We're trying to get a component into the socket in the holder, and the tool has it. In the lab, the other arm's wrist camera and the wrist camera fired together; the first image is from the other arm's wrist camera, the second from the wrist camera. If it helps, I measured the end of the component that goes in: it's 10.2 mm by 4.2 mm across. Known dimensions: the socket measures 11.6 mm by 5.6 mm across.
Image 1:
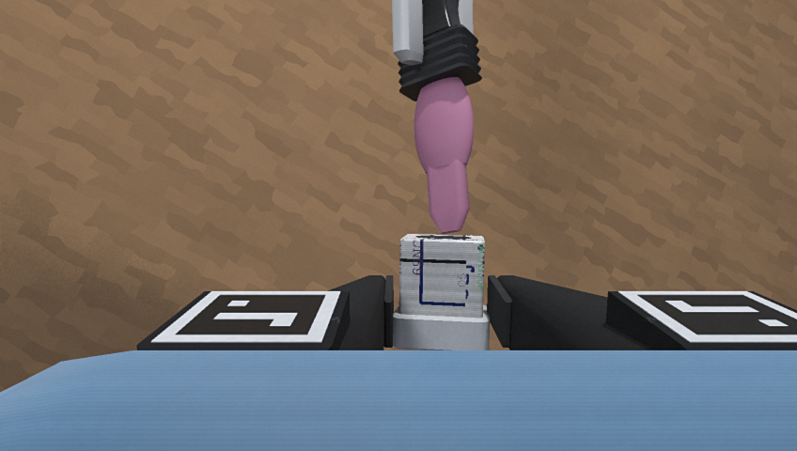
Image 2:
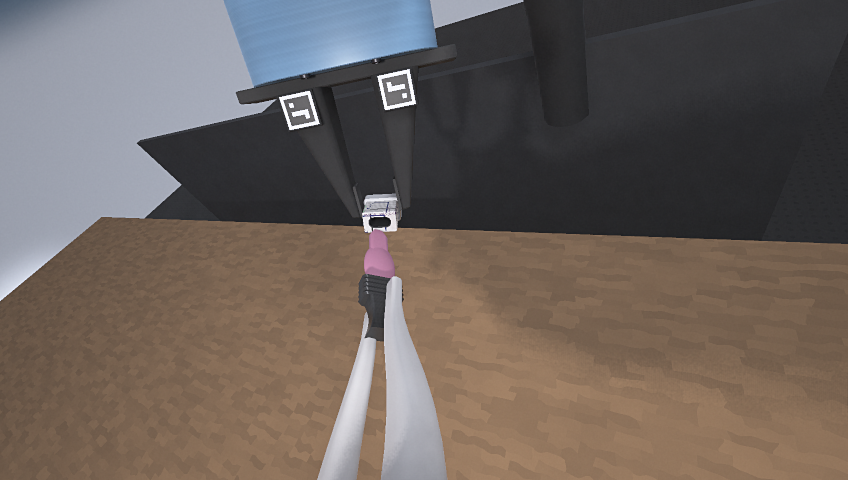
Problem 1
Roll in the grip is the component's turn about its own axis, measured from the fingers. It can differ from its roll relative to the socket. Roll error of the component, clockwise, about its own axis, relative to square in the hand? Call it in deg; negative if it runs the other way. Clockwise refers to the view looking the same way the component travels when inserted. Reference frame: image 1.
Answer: -12
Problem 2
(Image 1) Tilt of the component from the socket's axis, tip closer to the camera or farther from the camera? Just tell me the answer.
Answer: Closer
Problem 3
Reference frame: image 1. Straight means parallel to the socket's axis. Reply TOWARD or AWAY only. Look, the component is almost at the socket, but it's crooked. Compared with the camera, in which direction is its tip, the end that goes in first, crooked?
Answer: TOWARD
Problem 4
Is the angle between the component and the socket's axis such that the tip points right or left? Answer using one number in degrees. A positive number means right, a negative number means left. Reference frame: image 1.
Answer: 5
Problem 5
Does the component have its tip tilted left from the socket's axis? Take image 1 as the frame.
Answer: No
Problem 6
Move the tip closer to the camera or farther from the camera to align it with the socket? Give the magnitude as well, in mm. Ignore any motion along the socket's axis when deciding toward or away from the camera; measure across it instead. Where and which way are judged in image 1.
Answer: Closer, 4.9 mm
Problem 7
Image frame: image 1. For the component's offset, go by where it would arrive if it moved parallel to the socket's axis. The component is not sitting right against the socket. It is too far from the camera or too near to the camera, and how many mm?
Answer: Too far from the camera, by 4.9 mm.
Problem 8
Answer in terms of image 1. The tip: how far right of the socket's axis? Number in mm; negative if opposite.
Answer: 1.7
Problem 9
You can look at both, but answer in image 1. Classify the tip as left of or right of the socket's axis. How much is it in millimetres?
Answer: Right, 1.7 mm
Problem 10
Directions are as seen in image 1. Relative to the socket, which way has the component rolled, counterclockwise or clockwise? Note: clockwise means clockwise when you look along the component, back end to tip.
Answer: Clockwise
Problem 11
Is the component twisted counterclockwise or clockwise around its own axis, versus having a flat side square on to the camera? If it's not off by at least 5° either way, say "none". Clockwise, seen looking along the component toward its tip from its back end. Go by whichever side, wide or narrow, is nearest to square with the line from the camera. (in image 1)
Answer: Clockwise
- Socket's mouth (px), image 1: (443, 237)
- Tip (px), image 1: (450, 231)
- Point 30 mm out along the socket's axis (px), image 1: (445, 102)
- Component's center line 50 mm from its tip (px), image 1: (436, 39)
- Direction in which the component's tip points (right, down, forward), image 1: [0.05, 0.98, -0.21]
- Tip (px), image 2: (377, 231)
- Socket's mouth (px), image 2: (379, 222)
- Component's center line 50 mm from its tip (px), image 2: (381, 304)
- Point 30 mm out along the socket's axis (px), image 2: (373, 249)
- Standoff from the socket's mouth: 0.8 mm
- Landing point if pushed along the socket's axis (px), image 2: (378, 230)
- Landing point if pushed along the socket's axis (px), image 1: (450, 235)
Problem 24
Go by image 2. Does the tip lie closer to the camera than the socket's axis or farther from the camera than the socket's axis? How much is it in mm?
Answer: Farther, 5.2 mm
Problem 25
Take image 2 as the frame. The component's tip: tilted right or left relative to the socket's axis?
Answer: Left
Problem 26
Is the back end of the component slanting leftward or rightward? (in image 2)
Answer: It slants rightward.
